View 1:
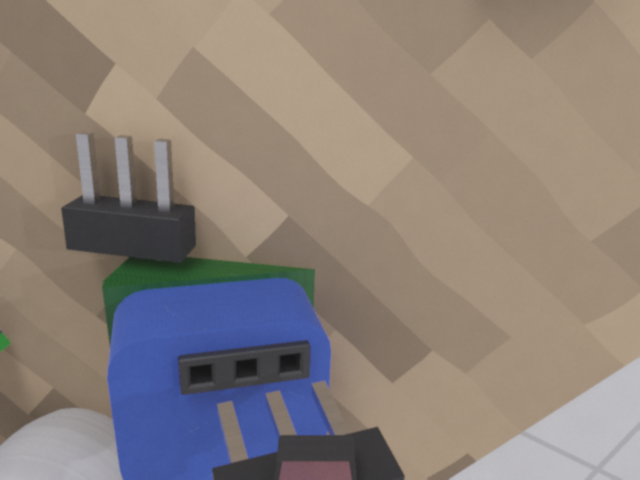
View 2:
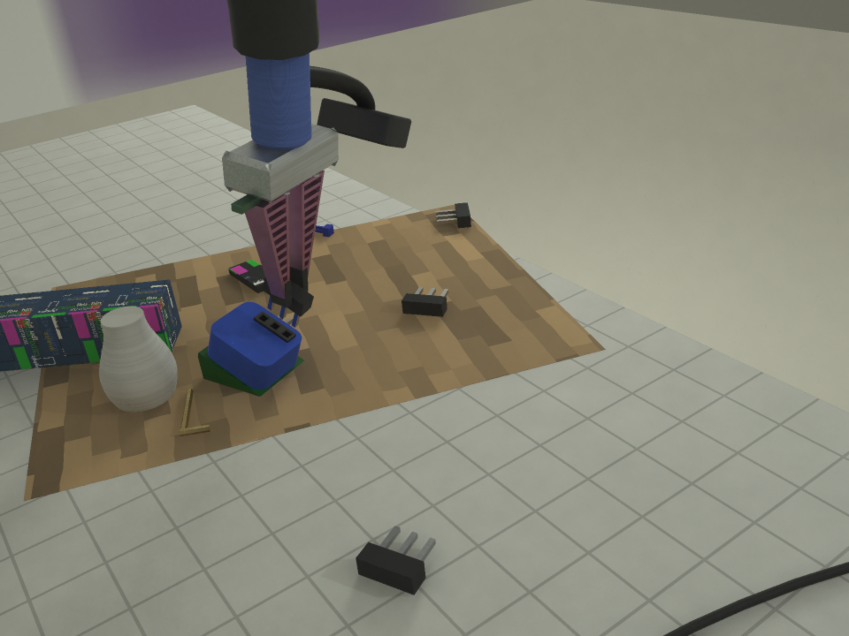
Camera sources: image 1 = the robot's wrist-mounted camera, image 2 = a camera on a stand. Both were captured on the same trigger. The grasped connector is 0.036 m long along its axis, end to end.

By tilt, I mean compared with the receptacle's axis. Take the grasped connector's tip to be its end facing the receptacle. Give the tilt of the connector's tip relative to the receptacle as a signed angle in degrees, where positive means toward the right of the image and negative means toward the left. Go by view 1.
-3°

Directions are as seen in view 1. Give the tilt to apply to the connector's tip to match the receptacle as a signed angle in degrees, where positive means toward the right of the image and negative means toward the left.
+3°

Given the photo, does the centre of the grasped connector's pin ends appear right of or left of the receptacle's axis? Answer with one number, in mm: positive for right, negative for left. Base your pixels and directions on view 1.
+5

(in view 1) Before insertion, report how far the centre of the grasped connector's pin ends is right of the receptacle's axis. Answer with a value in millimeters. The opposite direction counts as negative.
+5

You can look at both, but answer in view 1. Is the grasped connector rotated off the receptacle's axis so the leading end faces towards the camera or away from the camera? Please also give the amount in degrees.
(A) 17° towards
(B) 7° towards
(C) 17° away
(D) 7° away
B

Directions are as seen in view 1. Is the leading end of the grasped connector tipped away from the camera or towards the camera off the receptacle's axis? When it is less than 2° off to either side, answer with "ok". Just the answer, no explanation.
towards
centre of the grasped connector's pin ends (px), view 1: (272, 397)
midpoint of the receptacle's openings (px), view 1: (246, 370)
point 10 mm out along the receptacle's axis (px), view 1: (252, 393)
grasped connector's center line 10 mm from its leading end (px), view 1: (283, 426)
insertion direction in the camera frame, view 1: [-0.26, -0.39, 0.89]
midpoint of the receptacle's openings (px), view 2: (275, 325)
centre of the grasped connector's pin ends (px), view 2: (282, 316)
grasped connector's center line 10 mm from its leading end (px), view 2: (284, 308)
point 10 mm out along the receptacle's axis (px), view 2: (277, 316)
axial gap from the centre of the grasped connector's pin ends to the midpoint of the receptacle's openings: 13 mm
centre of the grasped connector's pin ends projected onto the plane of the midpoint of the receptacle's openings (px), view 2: (279, 328)
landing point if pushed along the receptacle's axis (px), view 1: (263, 366)
